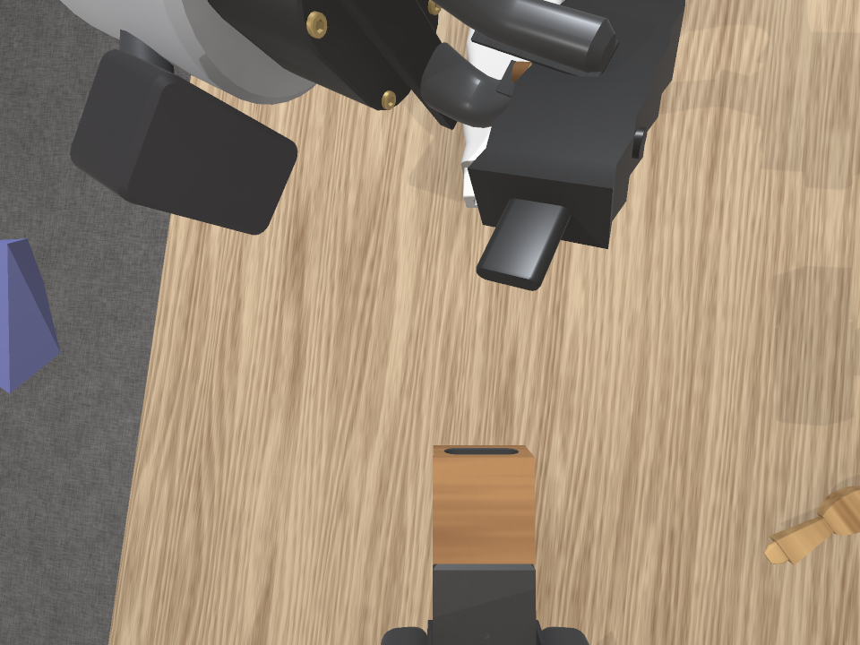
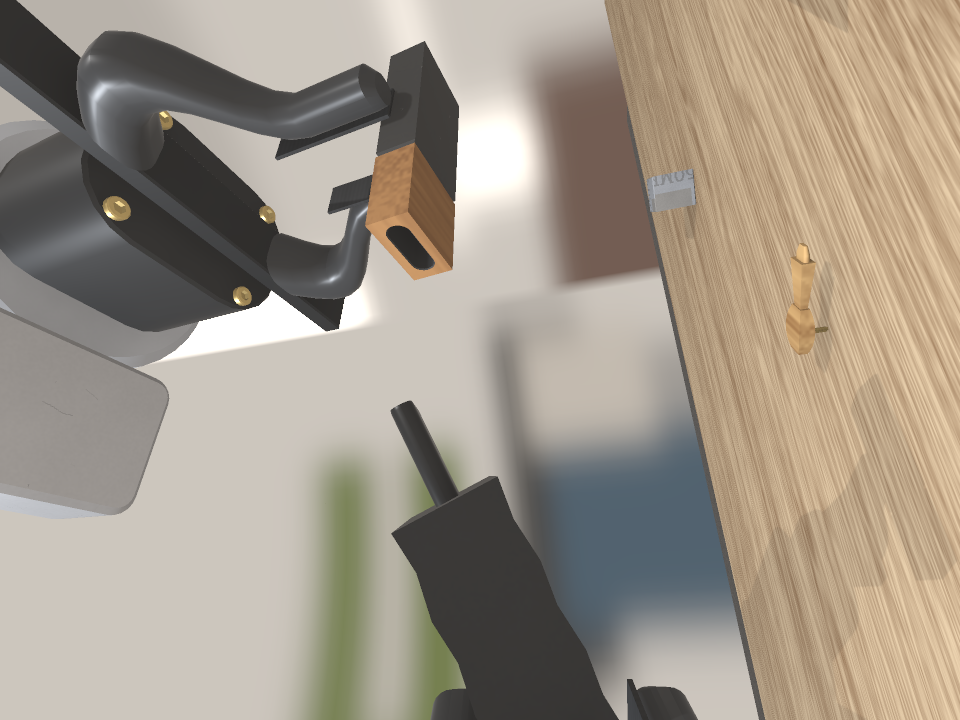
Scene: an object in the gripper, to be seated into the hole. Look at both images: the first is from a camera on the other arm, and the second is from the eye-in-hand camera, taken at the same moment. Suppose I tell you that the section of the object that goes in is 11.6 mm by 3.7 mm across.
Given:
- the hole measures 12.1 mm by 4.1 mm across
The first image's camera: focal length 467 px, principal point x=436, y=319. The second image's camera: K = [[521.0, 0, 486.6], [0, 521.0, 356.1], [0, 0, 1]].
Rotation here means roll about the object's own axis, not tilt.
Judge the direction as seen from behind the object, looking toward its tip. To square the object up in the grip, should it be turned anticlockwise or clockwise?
Anticlockwise
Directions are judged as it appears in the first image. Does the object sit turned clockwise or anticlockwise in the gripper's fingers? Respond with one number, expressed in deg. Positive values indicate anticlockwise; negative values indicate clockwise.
4
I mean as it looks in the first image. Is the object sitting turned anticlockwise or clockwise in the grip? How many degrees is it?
Anticlockwise, 4 degrees
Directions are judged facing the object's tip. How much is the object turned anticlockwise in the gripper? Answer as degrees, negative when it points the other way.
4
